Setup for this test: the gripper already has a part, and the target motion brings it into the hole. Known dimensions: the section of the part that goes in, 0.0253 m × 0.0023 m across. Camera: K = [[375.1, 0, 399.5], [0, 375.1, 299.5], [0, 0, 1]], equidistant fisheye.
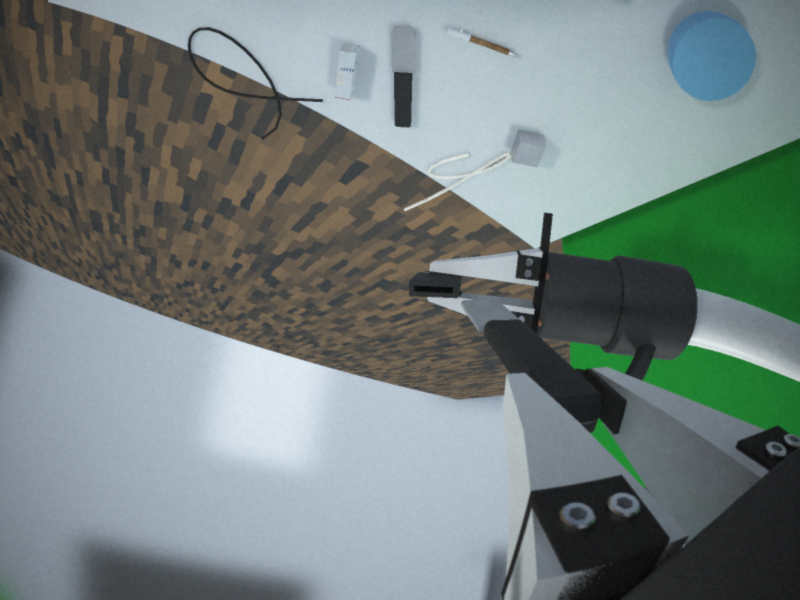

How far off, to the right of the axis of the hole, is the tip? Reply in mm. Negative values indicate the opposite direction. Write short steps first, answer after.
Tip at (477, 300), hole at (433, 289)
Gap along the axis ≈ 14.4 mm
Pushed straight in, it lands at (477, 295)
Its miss has a component of 44.8 px right
Scale that way ≈ 1.45 px/mm
Offset = 44.8 / 1.45 = 30.9 mm
So: 30.9
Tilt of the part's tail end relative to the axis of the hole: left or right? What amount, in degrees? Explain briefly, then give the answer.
Tip at (477, 300)
50 mm back along its center line: (498, 323)
If it were straight, that would be at (476, 323)
The difference has a component of 21.3 px right
At about 1.9 px/mm, that's 21.3 / 1.9 = 11.2 mm
Its tail end leans asin(11.2 / 50) = 13° that way, so its tip points left
So: 13° right
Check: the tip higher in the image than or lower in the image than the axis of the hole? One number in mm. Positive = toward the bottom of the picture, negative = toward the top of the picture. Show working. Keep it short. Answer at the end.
Tip at (477, 300), hole at (433, 289)
Gap along the axis ≈ 14.4 mm
Pushed straight in, it lands at (477, 295)
Its miss has a component of 4.4 px toward the bottom of the picture
Scale that way ≈ 1.42 px/mm
Offset = 4.4 / 1.42 = 3.1 mm
So: 3.1
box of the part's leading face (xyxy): [463, 299, 491, 301]
